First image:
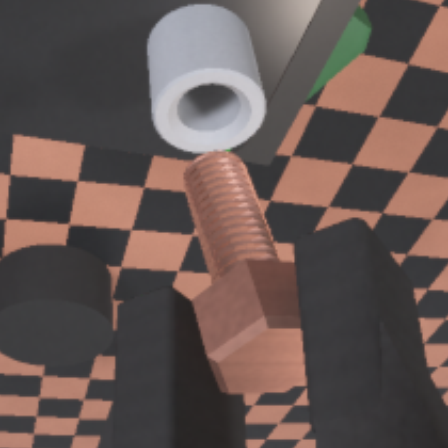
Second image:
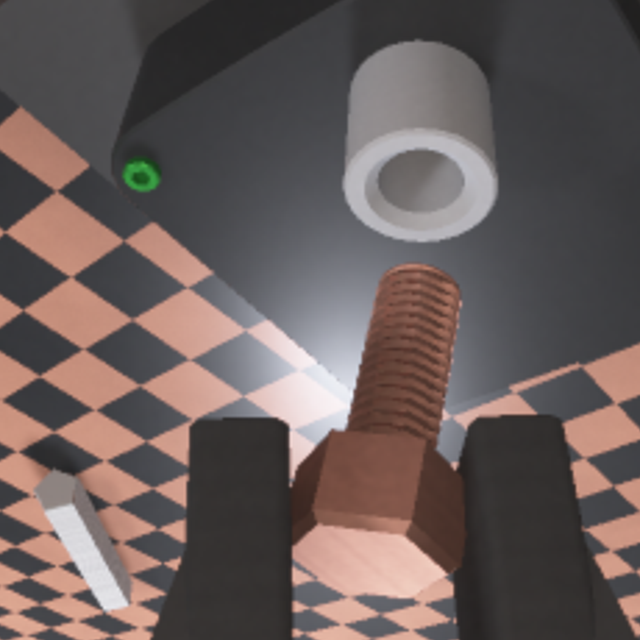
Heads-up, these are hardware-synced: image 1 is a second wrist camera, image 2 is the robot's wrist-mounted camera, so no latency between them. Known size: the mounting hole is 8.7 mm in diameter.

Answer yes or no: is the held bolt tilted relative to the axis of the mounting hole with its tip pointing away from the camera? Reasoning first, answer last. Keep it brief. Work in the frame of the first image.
If it were straight, the held bolt would be seen about 47° from end-on
It's seen about 44° from end-on
Its tail end leans 47 - 44 = 3° toward the camera, so its tip points away from the camera
=> Yes
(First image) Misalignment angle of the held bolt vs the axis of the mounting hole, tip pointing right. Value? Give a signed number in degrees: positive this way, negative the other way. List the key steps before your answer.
Tip at (213, 173)
20 mm back along its center line: (255, 299)
If it were straight, that would be at (233, 311)
The difference has a component of 23.5 px right
At about 9.52 px/mm, that's 23.5 / 9.52 = 2.5 mm
Its tail end leans asin(2.5 / 20) = 7° that way, so its tip points left
=> -7
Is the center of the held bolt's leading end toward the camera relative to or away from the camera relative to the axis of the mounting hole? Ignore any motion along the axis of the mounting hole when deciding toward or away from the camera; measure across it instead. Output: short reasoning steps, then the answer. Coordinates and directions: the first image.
The first image: tip at (213, 173), mounting hole at (209, 114)
The second image: tip at (420, 290), mounting hole at (421, 190)
Let g be the gap along the axis, d the offset away from the first image's camera, and s the offset to the right in the first image
s ≈ -0.6 mm
In the first image it looks 7.2 mm out along the axis: 0.68 g + 0.74 d = 7.2
In the second image it looks 9.2 mm out along the axis: 0.68 g - 0.62 d - 0.4 s = 9.2
Solving: g = 12.0 mm, d = -1.3 mm
=> Toward
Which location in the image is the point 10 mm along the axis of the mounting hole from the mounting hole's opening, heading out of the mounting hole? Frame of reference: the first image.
(218, 168)
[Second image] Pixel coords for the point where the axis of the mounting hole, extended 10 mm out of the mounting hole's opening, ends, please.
(421, 264)
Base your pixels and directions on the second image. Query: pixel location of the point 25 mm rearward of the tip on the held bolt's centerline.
(373, 528)
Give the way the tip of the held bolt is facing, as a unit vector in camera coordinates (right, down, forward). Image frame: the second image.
[0.21, -0.81, 0.54]
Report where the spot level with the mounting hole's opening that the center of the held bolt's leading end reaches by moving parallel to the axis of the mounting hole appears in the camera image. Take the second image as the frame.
(419, 200)
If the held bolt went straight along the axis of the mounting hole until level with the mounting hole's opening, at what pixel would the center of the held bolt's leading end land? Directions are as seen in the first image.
(203, 108)
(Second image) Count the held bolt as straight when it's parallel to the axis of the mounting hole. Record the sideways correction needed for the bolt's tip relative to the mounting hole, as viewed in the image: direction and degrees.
Left, 8°
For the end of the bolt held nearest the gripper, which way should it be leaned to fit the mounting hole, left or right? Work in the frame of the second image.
right
